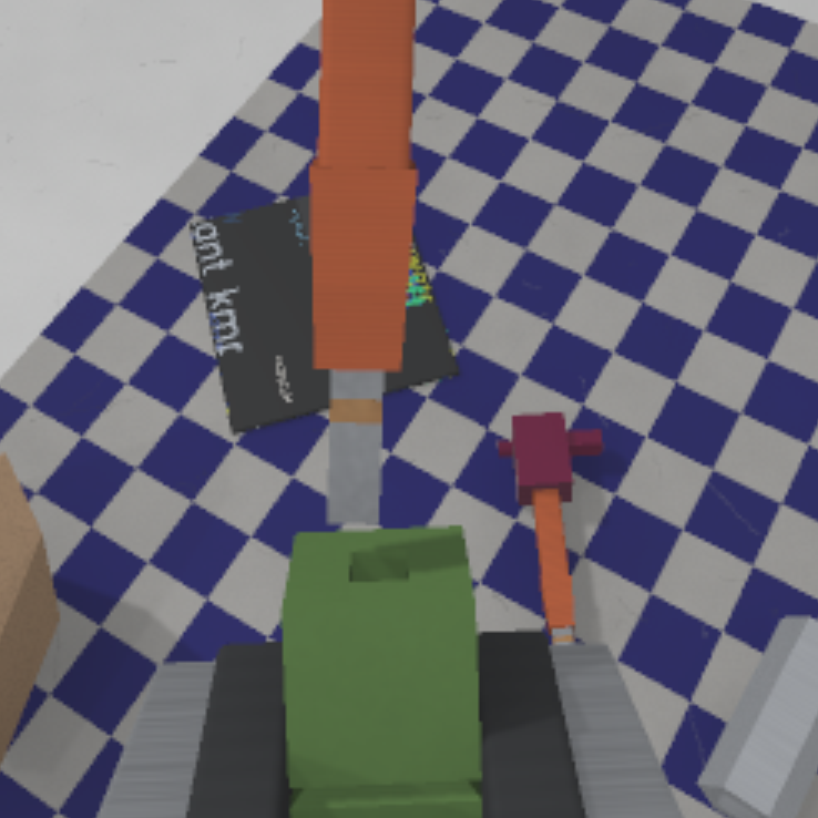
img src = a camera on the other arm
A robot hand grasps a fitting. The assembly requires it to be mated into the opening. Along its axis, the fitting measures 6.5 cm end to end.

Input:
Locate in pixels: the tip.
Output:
[353, 511]

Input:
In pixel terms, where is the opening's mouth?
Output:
[378, 565]

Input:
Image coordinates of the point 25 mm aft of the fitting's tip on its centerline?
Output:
[365, 116]

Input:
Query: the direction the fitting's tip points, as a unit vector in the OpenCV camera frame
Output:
[-0.03, 1.00, 0.08]

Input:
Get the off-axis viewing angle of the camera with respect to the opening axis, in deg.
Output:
69 deg

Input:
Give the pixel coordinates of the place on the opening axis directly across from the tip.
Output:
[376, 510]

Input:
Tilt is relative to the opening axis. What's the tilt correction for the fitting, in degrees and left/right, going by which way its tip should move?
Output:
4° right

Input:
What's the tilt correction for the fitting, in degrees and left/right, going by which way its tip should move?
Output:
4° right
